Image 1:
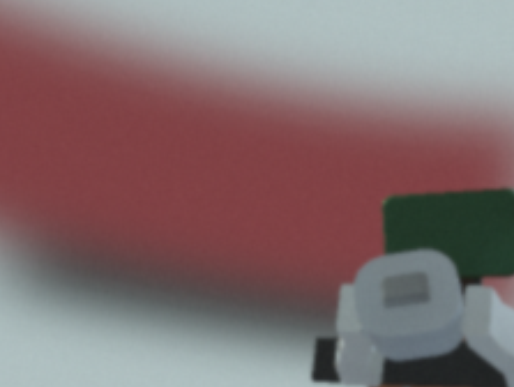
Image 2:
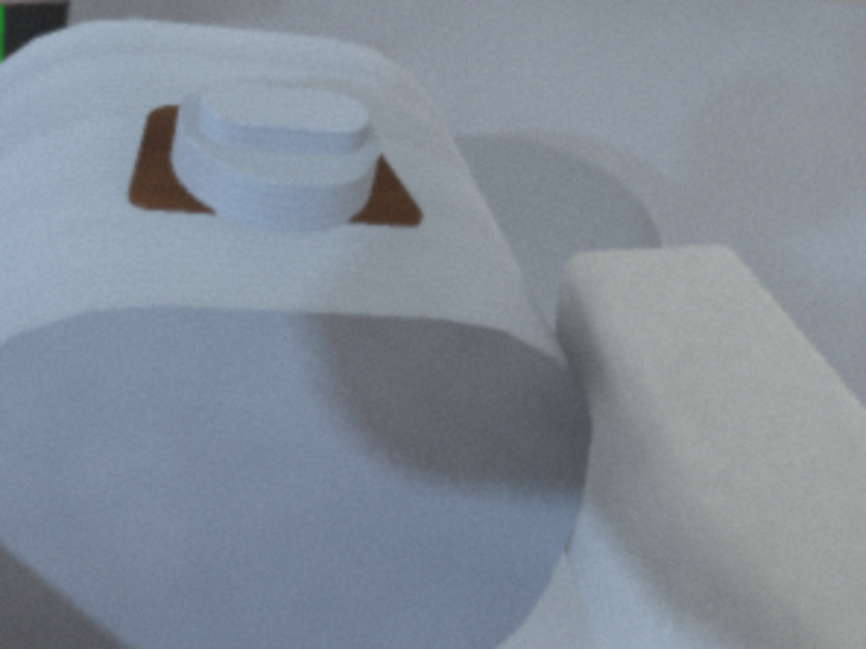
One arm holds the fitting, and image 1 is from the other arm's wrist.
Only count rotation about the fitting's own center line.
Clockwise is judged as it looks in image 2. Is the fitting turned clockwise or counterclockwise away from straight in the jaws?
clockwise
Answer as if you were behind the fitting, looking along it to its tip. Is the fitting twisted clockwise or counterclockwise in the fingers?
clockwise
